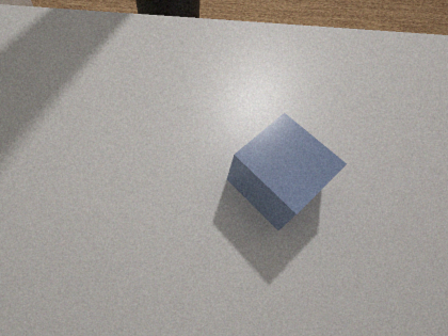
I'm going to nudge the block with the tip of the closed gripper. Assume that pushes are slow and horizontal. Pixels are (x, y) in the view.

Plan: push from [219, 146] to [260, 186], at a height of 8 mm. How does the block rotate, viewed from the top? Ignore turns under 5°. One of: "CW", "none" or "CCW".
CCW
